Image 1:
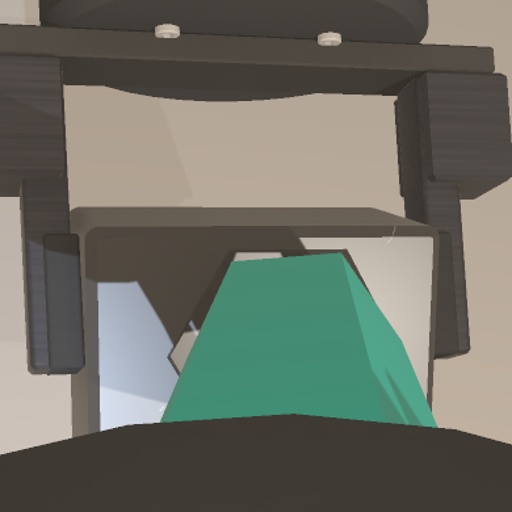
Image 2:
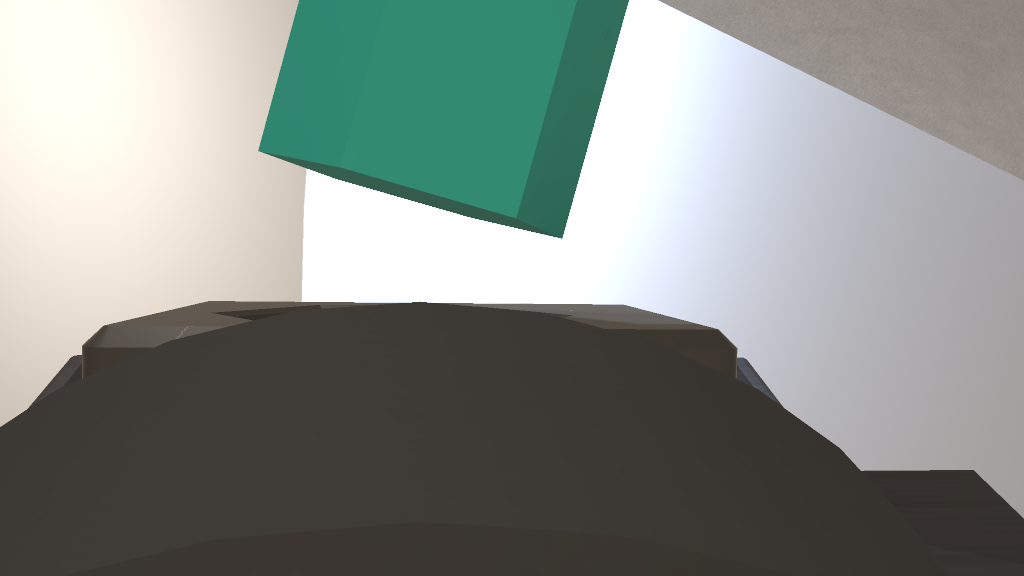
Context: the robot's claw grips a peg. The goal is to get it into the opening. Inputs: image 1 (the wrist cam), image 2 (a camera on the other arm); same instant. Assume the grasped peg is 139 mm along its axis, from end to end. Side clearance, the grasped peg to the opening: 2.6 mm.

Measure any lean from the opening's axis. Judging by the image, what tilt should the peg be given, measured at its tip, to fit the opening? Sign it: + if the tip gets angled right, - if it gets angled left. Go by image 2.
15°
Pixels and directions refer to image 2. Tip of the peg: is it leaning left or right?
Left.
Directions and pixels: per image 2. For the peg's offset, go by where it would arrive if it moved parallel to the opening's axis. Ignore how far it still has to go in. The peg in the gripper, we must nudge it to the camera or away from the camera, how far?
Away from the camera, 4 mm.
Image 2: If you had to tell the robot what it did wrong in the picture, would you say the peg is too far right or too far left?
I'd say it's too far right.
